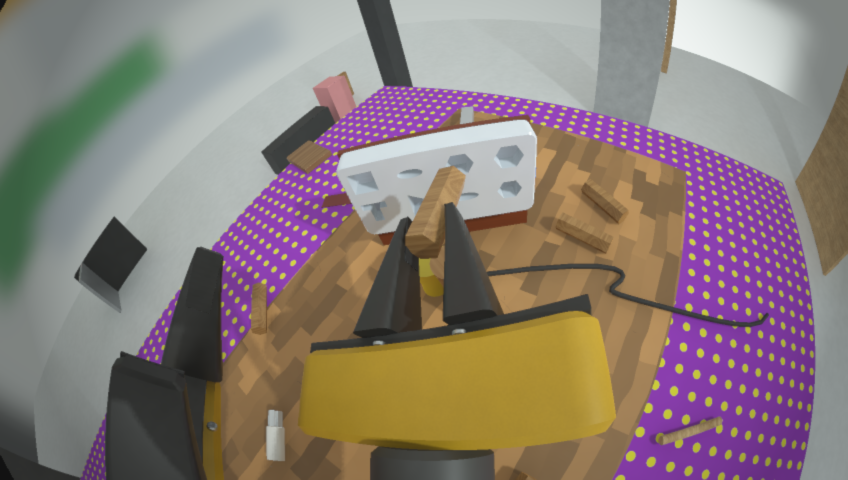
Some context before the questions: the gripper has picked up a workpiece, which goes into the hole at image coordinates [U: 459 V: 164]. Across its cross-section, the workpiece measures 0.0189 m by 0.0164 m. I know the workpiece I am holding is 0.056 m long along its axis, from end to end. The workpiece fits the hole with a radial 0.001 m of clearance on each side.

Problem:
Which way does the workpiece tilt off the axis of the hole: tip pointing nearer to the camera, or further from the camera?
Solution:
Further

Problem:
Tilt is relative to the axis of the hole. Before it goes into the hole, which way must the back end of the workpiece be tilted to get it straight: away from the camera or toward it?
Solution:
The back end must be tilted 7° away from the camera.

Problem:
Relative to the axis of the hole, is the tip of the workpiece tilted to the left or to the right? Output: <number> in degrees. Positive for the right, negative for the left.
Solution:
19

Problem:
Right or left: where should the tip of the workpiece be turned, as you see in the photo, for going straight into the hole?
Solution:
left

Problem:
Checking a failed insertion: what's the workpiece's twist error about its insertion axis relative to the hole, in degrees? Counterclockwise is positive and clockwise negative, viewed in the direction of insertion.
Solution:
15°

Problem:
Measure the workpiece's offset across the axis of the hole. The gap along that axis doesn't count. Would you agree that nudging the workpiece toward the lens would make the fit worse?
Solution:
Yes
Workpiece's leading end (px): [451, 178]
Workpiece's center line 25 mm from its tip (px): [439, 205]
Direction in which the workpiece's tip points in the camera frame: [0.29, -0.71, 0.64]
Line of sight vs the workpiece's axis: 39°
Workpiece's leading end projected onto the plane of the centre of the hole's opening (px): [446, 145]
